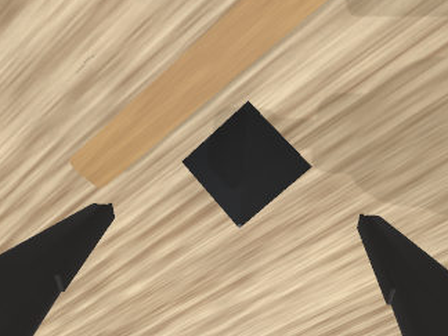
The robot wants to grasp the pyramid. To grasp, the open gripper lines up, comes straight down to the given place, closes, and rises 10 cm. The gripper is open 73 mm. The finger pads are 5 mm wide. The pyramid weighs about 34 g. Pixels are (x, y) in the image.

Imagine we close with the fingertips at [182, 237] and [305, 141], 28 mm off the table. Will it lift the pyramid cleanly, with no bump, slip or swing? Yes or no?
Yes
